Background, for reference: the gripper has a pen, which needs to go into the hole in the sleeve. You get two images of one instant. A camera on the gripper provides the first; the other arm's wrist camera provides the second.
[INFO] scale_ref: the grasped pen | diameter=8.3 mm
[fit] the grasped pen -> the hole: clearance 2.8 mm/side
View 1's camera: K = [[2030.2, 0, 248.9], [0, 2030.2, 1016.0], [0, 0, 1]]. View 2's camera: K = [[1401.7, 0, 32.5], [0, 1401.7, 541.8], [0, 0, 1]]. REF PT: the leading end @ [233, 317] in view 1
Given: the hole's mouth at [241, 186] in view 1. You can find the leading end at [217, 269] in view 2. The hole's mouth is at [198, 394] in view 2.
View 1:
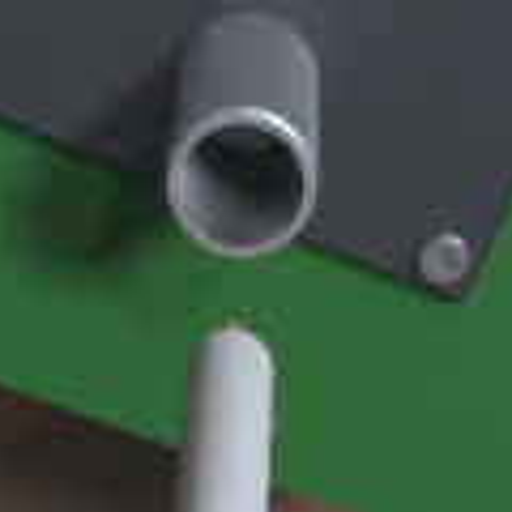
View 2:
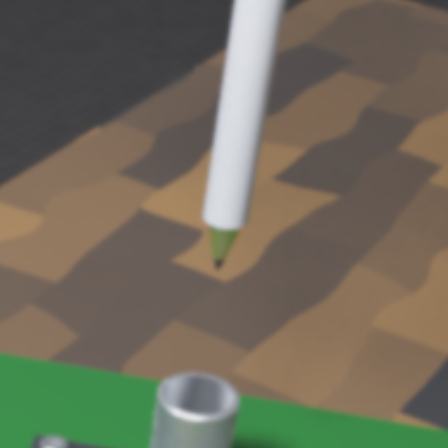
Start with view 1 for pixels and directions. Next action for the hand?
It's lined up and straight, so slide it straight in.
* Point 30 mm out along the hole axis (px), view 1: [232, 316]
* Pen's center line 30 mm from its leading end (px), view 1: [222, 474]
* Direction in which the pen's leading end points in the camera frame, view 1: [0.03, -0.72, 0.70]
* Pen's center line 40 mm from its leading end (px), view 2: [250, 63]
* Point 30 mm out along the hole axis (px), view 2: [219, 263]
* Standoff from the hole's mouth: 28.3 mm
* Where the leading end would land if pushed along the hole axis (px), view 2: [197, 392]
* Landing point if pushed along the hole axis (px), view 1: [241, 195]
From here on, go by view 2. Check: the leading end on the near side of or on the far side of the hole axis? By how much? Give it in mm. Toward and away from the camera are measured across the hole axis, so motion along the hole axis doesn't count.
Far side, 0.9 mm
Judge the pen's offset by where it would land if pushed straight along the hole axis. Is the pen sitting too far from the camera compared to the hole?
Yes
